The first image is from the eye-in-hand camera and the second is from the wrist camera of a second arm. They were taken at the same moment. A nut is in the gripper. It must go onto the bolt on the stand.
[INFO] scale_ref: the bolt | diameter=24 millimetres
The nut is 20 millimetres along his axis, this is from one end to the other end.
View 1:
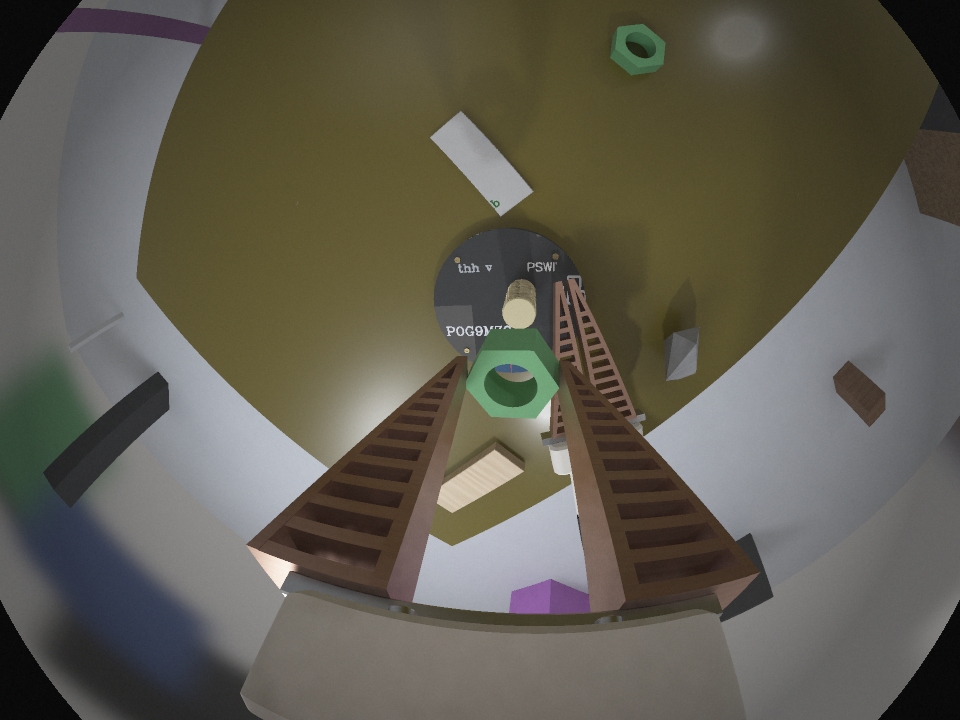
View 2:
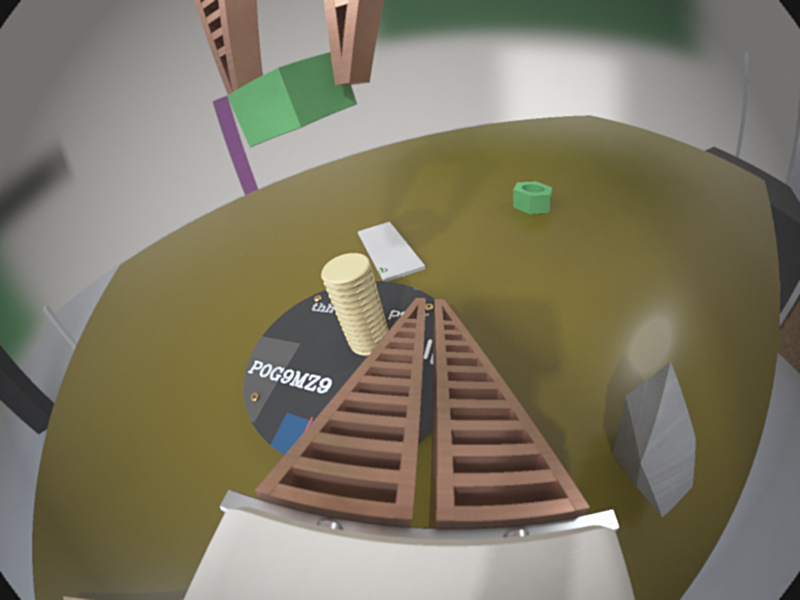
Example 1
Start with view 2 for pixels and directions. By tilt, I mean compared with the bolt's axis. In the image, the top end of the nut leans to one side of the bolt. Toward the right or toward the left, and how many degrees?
Toward the left, 6°
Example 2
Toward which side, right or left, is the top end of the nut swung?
left
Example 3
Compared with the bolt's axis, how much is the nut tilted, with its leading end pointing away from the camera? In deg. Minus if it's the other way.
2
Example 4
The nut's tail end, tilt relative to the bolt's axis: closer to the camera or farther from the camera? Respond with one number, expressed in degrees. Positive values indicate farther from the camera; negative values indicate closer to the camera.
-2
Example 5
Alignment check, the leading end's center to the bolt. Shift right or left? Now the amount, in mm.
0.5 mm left
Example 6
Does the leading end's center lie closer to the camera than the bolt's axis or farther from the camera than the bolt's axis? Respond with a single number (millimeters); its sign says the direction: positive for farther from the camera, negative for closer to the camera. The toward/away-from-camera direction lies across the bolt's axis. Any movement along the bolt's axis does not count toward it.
-2.0
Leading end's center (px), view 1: [516, 362]
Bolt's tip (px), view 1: [519, 313]
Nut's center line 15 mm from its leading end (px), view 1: [512, 379]
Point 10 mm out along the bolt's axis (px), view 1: [518, 319]
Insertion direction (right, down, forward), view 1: [0.15, -0.47, 0.87]
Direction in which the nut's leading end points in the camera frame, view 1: [0.21, -0.54, 0.82]
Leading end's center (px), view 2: [303, 121]
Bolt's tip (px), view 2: [344, 266]
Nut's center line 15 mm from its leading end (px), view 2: [289, 85]
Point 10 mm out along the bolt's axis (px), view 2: [339, 248]
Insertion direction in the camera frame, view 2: [0.16, 0.75, 0.65]
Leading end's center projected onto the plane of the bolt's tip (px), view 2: [346, 268]
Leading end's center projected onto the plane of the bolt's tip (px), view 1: [521, 315]
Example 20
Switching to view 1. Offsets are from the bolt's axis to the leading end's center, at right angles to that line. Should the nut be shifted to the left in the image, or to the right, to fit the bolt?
It should be shifted to the left.
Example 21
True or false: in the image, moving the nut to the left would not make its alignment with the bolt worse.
True
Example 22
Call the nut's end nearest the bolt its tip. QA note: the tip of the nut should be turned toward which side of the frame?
Left
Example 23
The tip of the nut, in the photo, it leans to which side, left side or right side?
right
